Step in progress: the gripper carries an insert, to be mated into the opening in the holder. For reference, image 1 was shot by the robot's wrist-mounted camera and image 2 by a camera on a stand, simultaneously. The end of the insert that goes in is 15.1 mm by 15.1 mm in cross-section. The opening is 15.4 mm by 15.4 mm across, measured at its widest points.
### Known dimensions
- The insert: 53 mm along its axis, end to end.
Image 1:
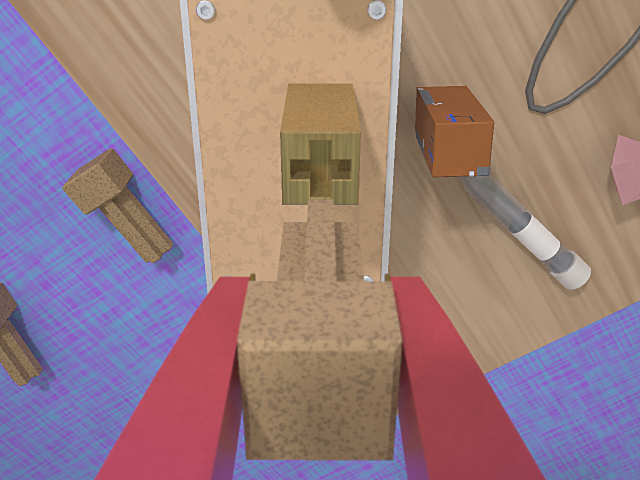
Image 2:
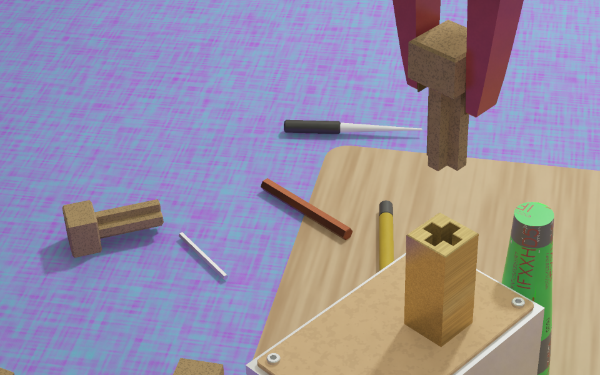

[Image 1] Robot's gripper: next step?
It's lined up and straight, so guide it straight in.
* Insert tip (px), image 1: (320, 231)
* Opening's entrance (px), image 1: (320, 169)
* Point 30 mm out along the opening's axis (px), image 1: (320, 221)
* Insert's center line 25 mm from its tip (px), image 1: (320, 297)
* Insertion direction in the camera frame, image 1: [0.00, -0.46, 0.89]
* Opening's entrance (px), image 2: (442, 233)
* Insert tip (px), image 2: (446, 161)
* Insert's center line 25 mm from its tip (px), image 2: (448, 105)
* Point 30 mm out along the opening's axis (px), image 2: (445, 171)
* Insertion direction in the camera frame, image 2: [0.03, 0.80, 0.60]
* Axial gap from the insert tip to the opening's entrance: 34.8 mm
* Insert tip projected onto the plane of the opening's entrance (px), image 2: (442, 233)
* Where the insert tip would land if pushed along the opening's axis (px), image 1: (320, 169)
